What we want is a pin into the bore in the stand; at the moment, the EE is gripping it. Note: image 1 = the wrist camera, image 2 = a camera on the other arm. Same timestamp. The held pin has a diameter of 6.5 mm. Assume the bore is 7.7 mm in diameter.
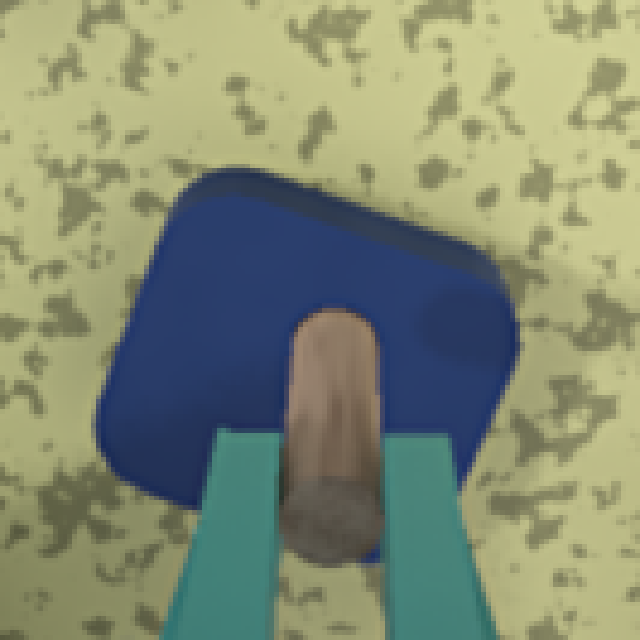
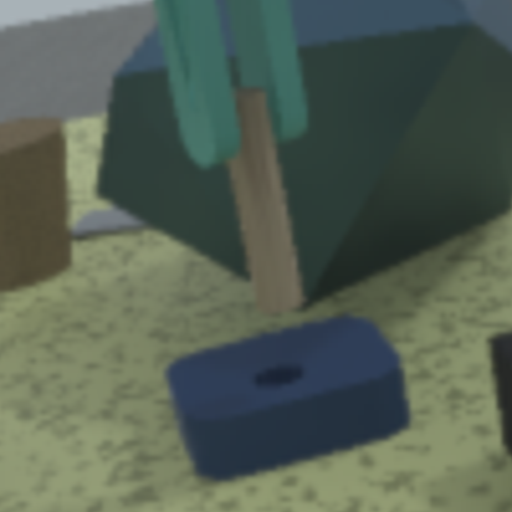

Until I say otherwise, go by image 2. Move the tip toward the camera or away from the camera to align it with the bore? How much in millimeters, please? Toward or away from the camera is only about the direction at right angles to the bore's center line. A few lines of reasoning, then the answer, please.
Image 2: tip at (280, 305), bore at (279, 376)
Image 1: tip at (335, 348), bore at (335, 348)
Let g be the gap along the axis, d the offset away from image 2's camera, and s the offset to the right in image 2
s ≈ 2.2 mm
In image 2 it looks 9.7 mm out along the axis: 0.93 g + 0.36 d = 9.7
In image 1 it looks 0.0 mm out along the axis: 0.36 g + 0.82 d - 0.43 s = 0.0
Solving: g = 12.0 mm, d = -4.1 mm
So: Away, 4.1 mm
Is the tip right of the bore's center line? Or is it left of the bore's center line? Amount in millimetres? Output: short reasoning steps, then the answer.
Tip at (280, 305), bore at (279, 376)
Gap along the axis ≈ 11.9 mm
Pushed straight in, it lands at (296, 383)
Its miss has a component of 15.2 px right
Scale that way ≈ 7.0 px/mm
Offset = 15.2 / 7.0 = 2.2 mm
So: Right, 2.2 mm
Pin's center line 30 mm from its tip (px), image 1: (331, 518)
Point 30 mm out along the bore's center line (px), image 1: (333, 501)
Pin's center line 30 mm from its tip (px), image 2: (241, 97)
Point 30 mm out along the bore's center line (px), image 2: (239, 177)
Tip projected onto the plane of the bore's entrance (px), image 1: (335, 298)
